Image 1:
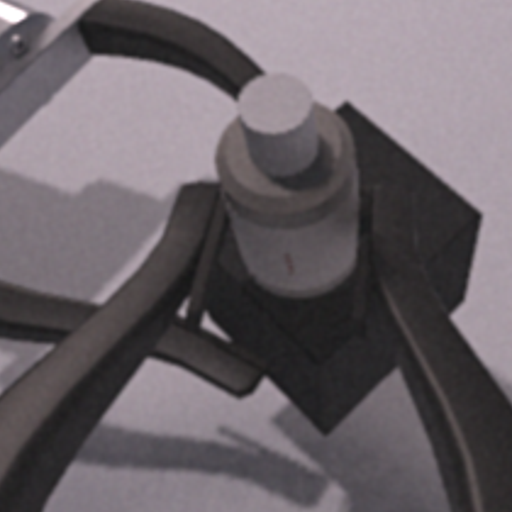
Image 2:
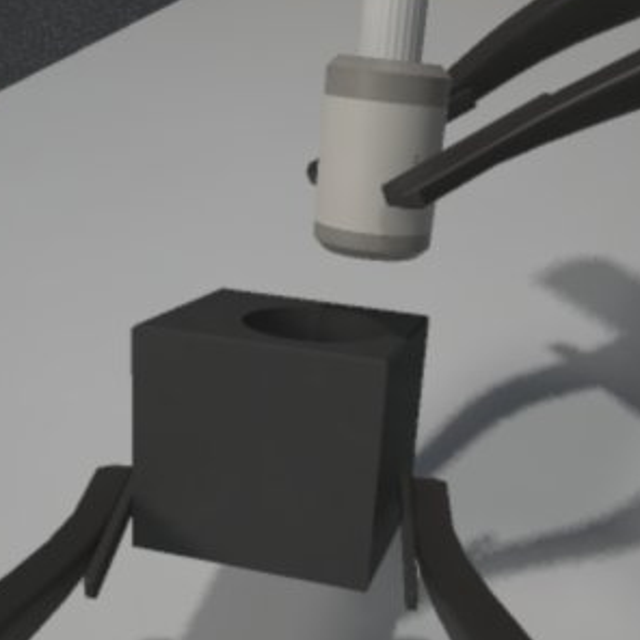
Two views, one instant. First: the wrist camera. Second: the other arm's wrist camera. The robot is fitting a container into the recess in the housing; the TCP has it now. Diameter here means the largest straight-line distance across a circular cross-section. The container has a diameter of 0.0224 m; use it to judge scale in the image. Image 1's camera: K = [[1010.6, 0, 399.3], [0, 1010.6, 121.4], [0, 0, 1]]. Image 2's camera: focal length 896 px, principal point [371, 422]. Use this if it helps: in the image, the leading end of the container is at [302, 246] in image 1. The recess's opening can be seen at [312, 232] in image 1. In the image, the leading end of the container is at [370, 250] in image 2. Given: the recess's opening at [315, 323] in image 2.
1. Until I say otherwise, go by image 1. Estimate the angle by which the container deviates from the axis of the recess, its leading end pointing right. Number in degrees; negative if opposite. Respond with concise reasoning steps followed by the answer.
Leading end at [302, 246]
30 mm back along its center line: [286, 160]
If it were straight, that would be at [294, 161]
The difference has a component of 8.2 px left
At about 6.21 px/mm, that's 8.2 / 6.21 = 1.3 mm
Its back end leans asin(1.3 / 30) = 2° that way, so its leading end points right
=> 2
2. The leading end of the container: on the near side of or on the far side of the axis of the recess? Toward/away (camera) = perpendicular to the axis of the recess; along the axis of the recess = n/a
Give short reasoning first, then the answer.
Image 1: leading end at [302, 246], recess at [312, 232]
Image 2: leading end at [370, 250], recess at [315, 323]
Let g be the gap along the axis, d the offset away from image 1's camera, and s the offset to the right in image 1
s ≈ -2.2 mm
In image 1 it looks -2.4 mm out along the axis: 0.47 g + 0.88 d + 0.01 s = -2.4
In image 2 it looks 14.7 mm out along the axis: 0.97 g - 0.13 d + 0.19 s = 14.7
Solving: g = 14.2 mm, d = -10.3 mm
=> Near side
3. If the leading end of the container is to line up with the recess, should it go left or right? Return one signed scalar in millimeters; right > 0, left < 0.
2.2
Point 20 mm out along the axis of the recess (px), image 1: [308, 182]
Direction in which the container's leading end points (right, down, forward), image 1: [0.01, 0.57, 0.82]
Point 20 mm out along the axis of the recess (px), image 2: [322, 217]
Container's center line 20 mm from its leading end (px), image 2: [381, 142]
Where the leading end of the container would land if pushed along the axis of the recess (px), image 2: [364, 322]
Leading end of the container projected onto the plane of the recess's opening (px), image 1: [306, 279]
